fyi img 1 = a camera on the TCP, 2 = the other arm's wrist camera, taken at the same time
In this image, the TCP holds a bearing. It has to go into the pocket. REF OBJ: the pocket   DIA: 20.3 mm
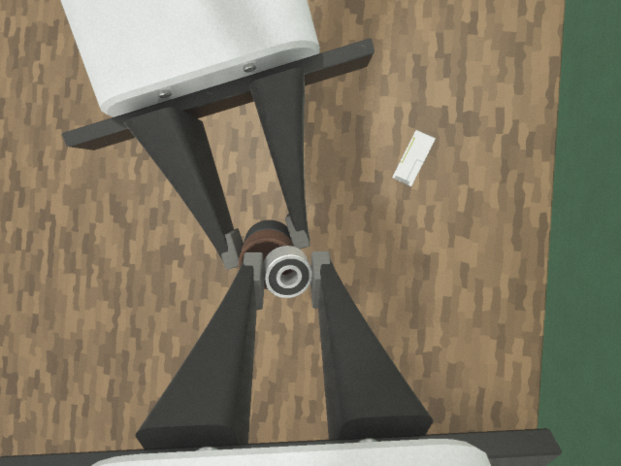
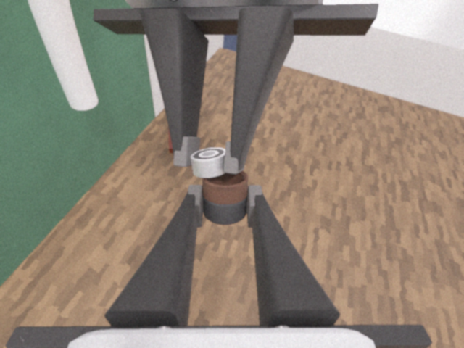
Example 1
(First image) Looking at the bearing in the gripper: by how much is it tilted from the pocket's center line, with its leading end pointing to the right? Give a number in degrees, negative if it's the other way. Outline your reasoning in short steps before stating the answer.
Leading end at [285, 266]
10 mm back along its center line: [289, 278]
If it were straight, that would be at [285, 278]
The difference has a component of 3.7 px to the right
At about 2.54 px/mm, that's 3.7 / 2.54 = 1.5 mm
Its back end leans asin(1.5 / 10) = 9° that way, so its leading end points to the left
Final answer: -9

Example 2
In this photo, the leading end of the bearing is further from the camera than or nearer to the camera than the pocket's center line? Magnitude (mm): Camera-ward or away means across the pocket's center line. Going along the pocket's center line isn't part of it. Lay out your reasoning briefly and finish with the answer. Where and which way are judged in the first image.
The first image: leading end at [285, 266], pocket at [267, 265]
The second image: leading end at [211, 169], pocket at [225, 175]
Let g be the gap along the axis, d the offset away from the first image's camera, and s the offset to the right in the first image
s ≈ 7.7 mm
In the first image it looks 0.0 mm out along the axis: 0.46 g + 0.89 d - 0.05 s = 0.0
In the second image it looks 3.0 mm out along the axis: 0.9 g + 0.41 d + 0.15 s = 3.0
Solving: g = 2.4 mm, d = -0.8 mm
Final answer: 0.8 mm nearer

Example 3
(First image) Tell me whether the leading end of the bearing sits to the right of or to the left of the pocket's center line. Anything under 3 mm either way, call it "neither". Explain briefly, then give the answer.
Leading end at [285, 266], pocket at [267, 265]
Gap along the axis ≈ 2.3 mm
Pushed straight in, it lands at [285, 264]
Its miss has a component of 18.1 px to the right
Scale that way ≈ 2.35 px/mm
Offset = 18.1 / 2.35 = 7.7 mm
Final answer: right
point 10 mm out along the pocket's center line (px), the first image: [266, 276]
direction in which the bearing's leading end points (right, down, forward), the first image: [-0.21, -0.36, 0.91]
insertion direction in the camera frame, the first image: [-0.07, -0.37, 0.92]
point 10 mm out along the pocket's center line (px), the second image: [225, 158]
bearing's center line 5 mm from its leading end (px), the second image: [209, 161]
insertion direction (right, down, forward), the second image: [-0.02, 0.90, 0.43]
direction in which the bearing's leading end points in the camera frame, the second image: [0.12, 0.91, 0.40]
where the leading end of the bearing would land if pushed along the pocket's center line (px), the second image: [211, 173]

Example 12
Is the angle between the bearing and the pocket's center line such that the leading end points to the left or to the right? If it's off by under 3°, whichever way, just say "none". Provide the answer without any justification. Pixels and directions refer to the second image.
right

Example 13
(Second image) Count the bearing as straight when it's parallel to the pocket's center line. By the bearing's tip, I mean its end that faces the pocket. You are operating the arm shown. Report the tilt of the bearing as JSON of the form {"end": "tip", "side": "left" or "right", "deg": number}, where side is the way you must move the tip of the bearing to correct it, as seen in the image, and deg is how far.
{"end": "tip", "side": "left", "deg": 8}
